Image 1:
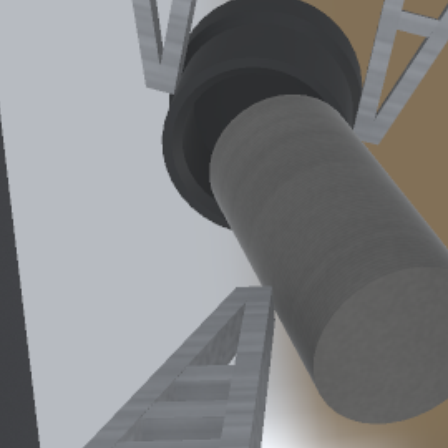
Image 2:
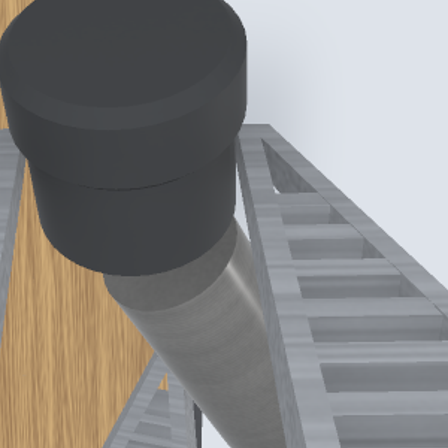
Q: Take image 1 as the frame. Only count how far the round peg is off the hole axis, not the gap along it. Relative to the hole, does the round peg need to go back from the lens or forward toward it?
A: Back from the lens, 2.0 mm.
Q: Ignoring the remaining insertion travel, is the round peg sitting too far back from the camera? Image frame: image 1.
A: No.
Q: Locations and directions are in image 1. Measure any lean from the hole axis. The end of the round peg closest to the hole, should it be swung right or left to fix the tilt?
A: It should be swung right.
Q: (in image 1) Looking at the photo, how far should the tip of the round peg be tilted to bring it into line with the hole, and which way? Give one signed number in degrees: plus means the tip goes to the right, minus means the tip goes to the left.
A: 20.9°
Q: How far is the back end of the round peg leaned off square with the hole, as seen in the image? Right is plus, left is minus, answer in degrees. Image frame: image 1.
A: 20.9°
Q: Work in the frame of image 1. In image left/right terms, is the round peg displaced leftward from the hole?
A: No
